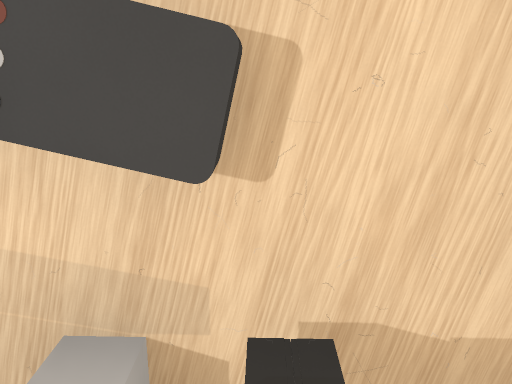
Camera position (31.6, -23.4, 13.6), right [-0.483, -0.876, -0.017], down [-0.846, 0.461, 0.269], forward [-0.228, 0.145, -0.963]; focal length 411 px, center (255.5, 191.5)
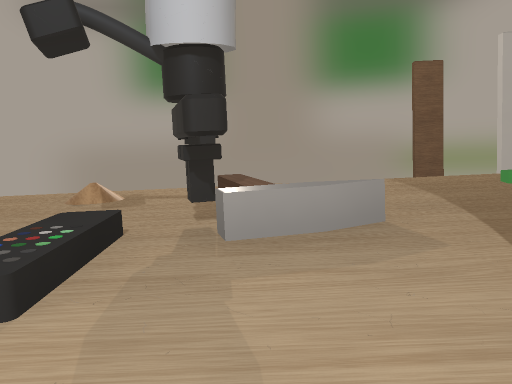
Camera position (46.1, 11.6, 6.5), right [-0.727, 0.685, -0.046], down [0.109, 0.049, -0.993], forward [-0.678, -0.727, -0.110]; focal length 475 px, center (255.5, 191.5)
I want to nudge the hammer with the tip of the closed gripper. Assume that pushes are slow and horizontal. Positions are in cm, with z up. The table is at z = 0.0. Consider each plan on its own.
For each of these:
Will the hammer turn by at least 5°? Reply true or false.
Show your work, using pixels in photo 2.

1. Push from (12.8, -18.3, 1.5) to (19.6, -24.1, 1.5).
Center of mass: (283, 205)
Path: (297, 191) to (202, 196)
Looking along the push, its line passes 9.9 cm right of the center of mass.
Pushing on the right turns it counterclockwise.
Answer: true

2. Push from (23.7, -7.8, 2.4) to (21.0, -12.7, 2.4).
Center of mass: (283, 205)
Path: (305, 202) to (279, 193)
Looking along the push, its line passes 0.2 cm left of the center of mass.
That leaves almost no lever to turn it.
Answer: false

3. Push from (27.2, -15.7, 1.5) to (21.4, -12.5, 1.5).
Center of mass: (283, 205)
Path: (188, 214) to (278, 206)
Looking along the push, its line passes 0.1 cm right of the center of mass.
That leaves almost no lever to turn it.
Answer: false
